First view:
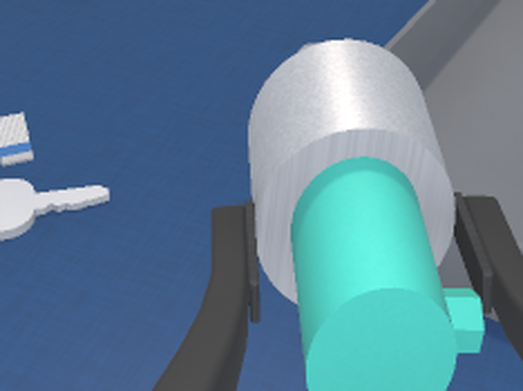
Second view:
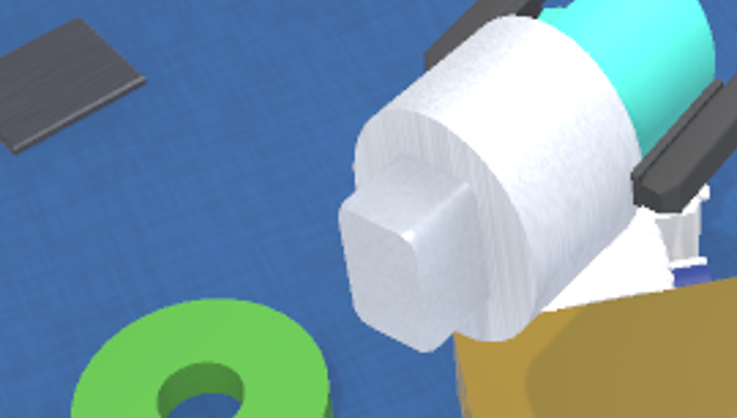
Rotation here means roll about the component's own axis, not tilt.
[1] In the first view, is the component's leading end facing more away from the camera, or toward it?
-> away
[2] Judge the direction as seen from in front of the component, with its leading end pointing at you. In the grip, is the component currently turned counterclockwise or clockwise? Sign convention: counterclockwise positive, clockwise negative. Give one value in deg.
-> 6.3
